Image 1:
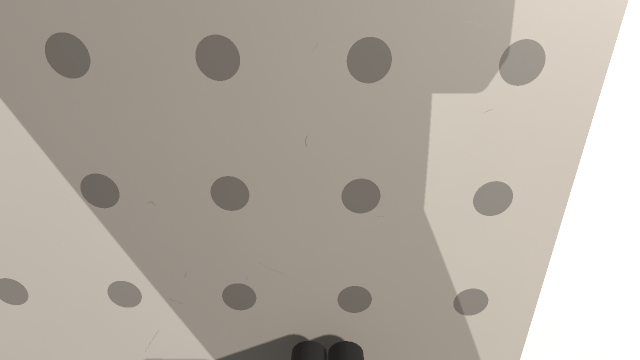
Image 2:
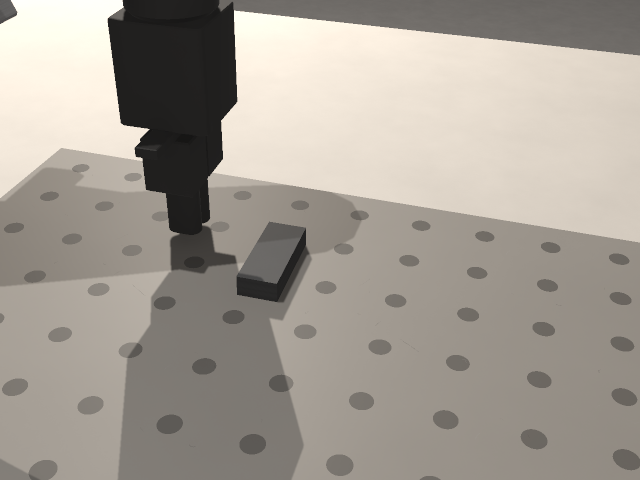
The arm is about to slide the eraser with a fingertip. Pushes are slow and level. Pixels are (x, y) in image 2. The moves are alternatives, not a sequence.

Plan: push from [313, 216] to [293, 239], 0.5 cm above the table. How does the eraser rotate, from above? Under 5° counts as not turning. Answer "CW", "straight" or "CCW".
straight

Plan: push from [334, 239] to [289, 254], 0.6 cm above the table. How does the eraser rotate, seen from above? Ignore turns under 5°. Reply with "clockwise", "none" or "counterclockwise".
counterclockwise

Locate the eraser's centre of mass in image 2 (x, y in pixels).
[272, 260]

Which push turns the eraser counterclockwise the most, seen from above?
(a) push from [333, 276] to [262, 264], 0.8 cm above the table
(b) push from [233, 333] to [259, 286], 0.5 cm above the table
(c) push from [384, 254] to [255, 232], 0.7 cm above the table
(c)

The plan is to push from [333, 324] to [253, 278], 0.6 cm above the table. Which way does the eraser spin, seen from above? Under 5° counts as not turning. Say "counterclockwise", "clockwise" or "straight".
clockwise

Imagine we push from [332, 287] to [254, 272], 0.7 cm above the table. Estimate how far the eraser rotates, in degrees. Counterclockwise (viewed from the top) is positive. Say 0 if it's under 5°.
-44

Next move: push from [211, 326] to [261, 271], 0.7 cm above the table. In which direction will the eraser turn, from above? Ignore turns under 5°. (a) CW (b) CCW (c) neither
c

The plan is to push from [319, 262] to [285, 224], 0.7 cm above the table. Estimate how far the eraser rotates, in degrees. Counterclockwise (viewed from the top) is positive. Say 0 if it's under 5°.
30

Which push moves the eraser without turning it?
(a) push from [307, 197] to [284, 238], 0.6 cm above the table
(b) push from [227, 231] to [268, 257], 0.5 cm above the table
(a)

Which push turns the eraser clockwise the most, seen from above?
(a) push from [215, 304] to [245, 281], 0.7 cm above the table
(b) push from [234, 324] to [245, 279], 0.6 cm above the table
(b)
